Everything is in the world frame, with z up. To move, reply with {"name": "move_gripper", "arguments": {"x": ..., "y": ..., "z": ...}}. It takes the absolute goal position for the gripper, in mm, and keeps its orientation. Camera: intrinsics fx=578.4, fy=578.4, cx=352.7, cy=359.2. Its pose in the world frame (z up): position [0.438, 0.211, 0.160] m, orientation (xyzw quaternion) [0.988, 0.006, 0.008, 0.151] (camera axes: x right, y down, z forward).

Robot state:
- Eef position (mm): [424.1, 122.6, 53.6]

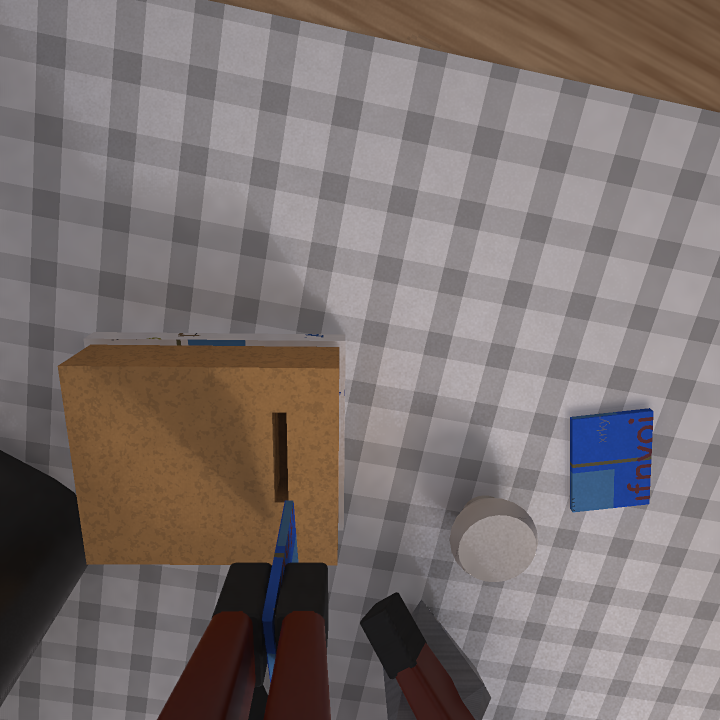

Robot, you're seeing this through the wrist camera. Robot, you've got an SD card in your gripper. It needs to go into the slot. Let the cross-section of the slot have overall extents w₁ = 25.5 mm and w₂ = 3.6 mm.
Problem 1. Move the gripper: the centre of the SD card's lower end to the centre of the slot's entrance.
{"name": "move_gripper", "arguments": {"x": 420.5, "y": 138.7, "z": 43.9}}
